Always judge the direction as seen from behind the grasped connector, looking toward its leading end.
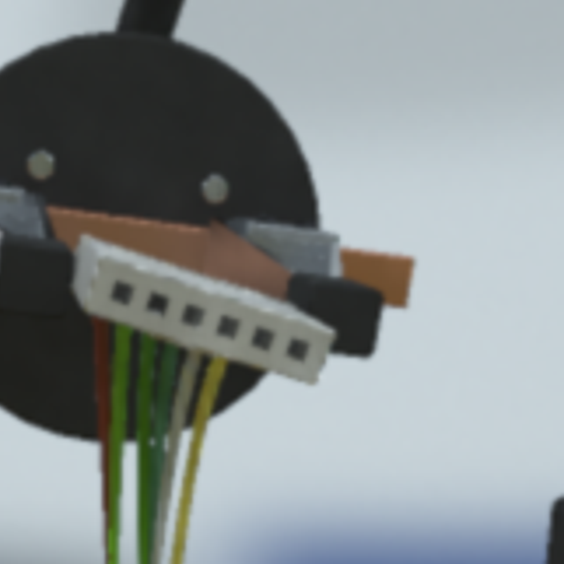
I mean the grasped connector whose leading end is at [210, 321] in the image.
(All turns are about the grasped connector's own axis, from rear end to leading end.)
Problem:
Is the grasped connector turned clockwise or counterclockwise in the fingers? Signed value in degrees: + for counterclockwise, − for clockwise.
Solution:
11

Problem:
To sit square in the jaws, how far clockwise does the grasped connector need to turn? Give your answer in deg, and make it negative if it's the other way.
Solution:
11
